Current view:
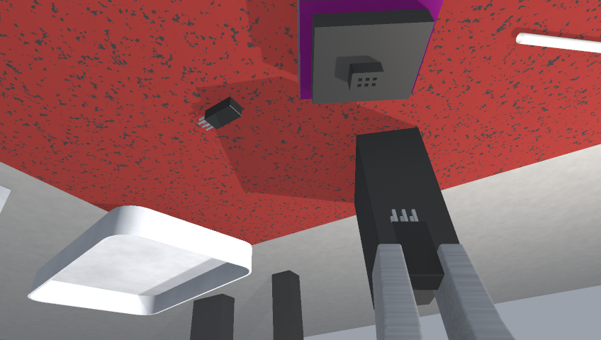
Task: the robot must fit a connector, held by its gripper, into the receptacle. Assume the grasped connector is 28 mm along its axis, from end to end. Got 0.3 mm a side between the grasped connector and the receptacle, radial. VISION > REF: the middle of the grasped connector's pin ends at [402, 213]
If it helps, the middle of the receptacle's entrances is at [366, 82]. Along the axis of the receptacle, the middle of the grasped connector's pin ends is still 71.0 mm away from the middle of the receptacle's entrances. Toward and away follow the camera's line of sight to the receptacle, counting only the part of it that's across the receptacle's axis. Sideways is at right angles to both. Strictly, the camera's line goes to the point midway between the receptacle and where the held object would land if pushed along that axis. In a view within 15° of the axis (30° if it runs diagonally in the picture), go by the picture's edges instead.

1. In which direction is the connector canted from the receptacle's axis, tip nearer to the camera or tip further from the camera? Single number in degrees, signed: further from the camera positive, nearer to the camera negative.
16.0

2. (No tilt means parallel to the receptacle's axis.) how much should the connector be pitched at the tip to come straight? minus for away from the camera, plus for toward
+16.0°

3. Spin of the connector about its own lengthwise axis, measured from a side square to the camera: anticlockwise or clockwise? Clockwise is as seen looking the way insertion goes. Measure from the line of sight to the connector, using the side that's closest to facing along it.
clockwise
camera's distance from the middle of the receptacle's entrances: 17.6 cm
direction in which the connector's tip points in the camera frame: [0.01, -0.64, 0.77]
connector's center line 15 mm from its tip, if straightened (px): [412, 252]
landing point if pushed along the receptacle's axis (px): [366, 82]
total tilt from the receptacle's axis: 16.0°
